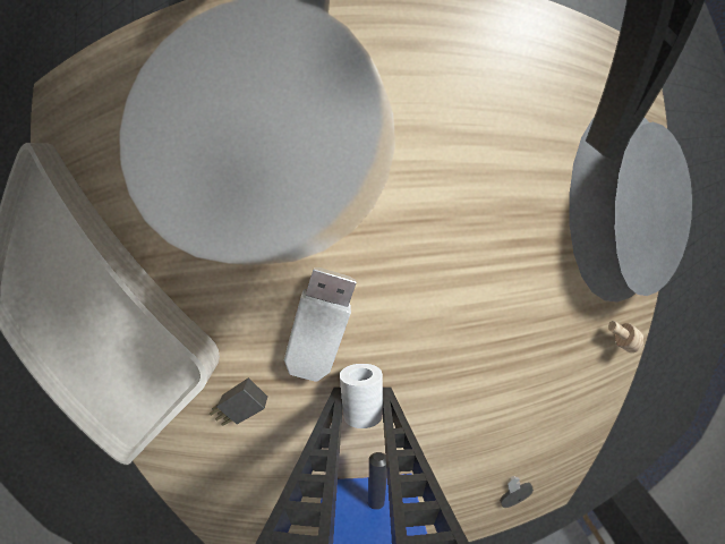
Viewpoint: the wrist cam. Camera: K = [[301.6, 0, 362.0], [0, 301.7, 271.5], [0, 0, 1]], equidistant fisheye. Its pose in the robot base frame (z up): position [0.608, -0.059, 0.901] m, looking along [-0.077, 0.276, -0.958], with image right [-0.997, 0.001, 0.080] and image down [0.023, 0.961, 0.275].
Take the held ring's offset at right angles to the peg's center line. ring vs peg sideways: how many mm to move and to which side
6 mm, right
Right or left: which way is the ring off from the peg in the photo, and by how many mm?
Left, 6 mm
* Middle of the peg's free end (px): (379, 456)
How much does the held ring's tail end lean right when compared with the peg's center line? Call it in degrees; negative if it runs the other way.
-3
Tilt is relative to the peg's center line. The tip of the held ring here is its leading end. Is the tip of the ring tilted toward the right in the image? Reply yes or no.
yes
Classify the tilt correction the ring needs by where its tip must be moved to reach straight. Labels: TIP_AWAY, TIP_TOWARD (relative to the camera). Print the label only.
TIP_AWAY
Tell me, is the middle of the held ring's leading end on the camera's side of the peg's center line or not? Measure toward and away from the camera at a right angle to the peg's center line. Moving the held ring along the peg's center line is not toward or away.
No
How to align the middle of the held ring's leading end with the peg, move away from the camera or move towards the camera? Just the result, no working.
Towards
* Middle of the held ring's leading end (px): (363, 416)
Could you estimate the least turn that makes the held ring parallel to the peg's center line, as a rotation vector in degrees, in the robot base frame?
[-3, 0, -2]
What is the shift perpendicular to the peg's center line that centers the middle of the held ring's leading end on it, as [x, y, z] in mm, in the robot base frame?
[-5.4, 0.0, 8.7]
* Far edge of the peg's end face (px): (379, 452)
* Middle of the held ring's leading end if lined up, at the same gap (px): (380, 431)
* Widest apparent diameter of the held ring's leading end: 39 px
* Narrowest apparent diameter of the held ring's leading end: 24 px
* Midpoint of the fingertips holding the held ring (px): (362, 392)
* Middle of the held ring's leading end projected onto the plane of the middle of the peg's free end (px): (363, 442)
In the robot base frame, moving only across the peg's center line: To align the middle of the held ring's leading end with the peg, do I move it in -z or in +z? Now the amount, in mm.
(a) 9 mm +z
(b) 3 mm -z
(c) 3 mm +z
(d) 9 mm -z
a
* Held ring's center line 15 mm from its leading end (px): (361, 384)
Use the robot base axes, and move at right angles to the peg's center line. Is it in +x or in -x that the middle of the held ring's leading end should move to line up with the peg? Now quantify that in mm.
-x, 5 mm
